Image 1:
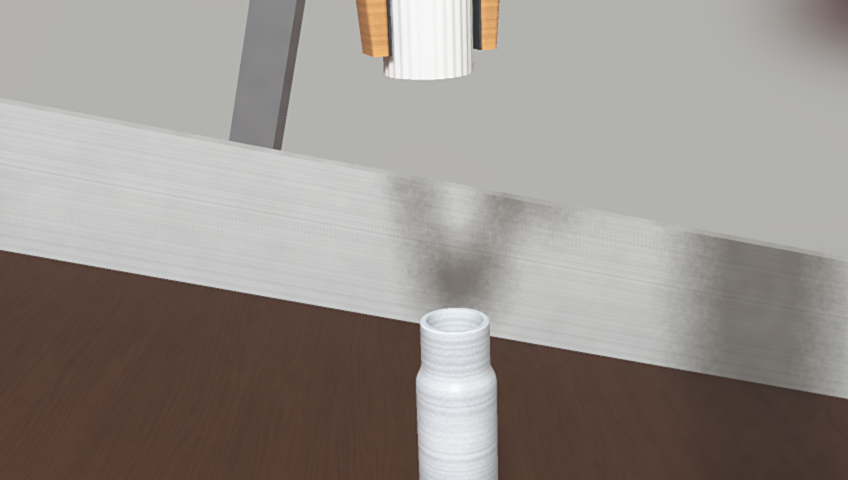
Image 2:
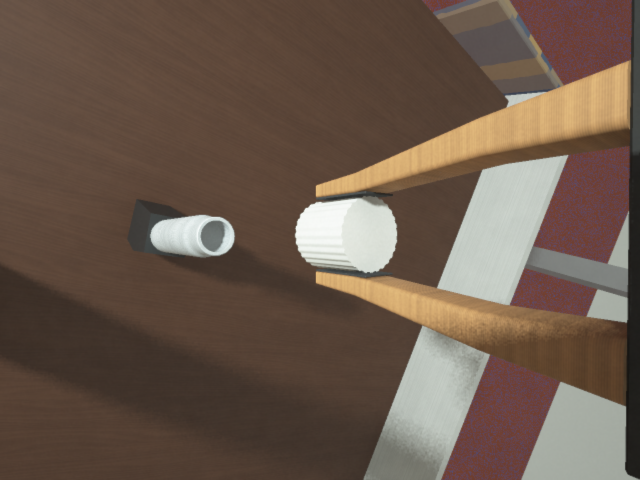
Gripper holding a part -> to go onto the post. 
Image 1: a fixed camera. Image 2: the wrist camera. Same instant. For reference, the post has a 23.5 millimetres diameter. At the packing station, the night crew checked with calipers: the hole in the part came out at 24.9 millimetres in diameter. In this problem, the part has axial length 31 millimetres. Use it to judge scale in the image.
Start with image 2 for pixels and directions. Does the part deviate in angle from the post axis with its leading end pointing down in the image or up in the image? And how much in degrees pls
0°
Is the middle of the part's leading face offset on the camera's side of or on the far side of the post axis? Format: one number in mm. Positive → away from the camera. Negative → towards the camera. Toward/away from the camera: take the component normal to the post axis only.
18.6
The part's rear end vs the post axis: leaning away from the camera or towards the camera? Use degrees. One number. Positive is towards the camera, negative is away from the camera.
1
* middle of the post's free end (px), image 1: [454, 319]
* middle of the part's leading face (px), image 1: [428, 72]
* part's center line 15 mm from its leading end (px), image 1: [427, 25]
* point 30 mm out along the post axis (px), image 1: [452, 234]
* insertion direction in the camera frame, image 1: [0.03, 0.96, 0.29]
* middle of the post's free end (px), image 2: [216, 236]
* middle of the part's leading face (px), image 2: [323, 234]
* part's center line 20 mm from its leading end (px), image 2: [352, 234]
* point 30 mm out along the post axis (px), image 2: [237, 236]
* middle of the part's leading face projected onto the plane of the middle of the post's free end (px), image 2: [245, 235]
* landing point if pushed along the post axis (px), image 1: [435, 302]
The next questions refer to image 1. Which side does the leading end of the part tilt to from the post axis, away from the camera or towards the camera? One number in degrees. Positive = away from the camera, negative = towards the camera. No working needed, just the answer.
1
